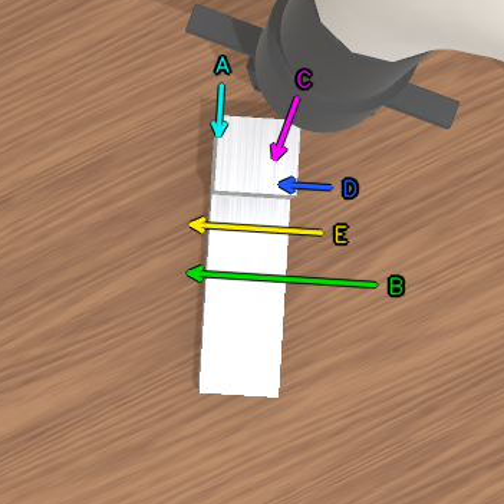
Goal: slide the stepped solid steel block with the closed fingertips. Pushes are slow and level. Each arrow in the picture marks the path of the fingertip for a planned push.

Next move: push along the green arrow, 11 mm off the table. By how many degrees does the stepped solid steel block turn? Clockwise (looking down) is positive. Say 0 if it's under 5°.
48
